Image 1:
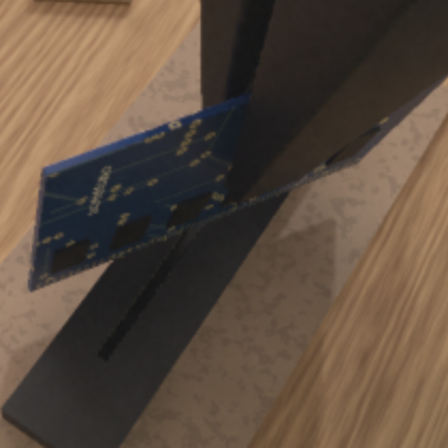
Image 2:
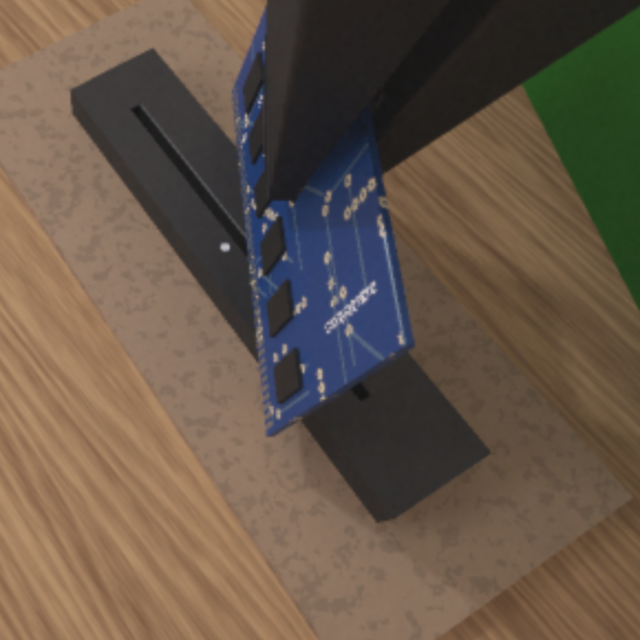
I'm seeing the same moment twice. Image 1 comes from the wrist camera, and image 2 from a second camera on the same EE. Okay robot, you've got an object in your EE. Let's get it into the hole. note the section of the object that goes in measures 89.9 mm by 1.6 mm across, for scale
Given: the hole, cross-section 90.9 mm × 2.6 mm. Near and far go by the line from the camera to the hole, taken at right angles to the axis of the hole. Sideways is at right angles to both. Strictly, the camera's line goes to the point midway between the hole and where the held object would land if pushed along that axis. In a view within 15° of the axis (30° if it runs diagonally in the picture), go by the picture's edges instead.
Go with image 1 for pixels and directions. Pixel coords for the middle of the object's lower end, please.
(199, 223)
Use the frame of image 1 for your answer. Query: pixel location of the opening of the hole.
(203, 214)
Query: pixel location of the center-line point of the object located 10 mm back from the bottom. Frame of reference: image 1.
(213, 203)
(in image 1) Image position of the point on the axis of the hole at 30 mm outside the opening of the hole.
(245, 130)
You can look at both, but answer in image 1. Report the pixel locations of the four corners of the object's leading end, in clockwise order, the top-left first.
(36, 283), (345, 162), (348, 167), (38, 289)
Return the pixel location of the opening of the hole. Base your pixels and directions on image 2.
(240, 239)
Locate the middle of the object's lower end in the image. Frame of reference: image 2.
(250, 247)
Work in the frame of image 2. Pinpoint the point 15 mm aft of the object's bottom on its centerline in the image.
(273, 210)
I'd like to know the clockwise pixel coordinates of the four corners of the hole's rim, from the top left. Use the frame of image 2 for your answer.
(134, 112), (143, 107), (367, 389), (357, 395)
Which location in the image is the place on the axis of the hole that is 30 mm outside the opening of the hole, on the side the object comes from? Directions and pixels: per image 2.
(273, 154)
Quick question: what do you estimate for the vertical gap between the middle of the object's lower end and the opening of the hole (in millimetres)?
0.5 mm
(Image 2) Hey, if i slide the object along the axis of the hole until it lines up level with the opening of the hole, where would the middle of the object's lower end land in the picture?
(249, 248)
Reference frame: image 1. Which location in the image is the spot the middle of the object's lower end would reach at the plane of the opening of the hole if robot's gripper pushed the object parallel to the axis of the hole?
(198, 224)
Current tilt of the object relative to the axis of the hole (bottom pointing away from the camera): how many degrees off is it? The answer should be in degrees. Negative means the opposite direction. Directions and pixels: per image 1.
4
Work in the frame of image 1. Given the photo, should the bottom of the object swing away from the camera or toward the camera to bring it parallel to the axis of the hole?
toward
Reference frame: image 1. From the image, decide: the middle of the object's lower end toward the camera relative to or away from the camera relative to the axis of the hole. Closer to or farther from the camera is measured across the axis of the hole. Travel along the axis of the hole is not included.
toward
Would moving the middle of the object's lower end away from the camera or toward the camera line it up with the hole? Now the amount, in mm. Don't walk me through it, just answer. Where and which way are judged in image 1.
away, 3.2 mm
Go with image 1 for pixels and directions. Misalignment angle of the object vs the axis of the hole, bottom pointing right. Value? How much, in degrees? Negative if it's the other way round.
-5
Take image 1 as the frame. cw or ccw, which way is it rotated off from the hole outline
cw
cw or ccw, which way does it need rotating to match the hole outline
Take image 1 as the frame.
ccw
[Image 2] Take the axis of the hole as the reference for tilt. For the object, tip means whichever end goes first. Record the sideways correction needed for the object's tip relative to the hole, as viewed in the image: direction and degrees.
Right, 6°
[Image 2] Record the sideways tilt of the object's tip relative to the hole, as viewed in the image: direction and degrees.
Left, 6°
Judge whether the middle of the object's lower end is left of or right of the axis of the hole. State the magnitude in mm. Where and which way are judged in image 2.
right, 2.8 mm
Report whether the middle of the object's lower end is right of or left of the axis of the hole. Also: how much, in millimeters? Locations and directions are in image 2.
right, 2.8 mm
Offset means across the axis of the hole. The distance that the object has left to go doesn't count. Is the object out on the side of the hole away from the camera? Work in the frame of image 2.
No
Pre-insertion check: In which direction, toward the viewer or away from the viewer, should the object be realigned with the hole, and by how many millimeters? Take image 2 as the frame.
Away from the viewer, 1.6 mm
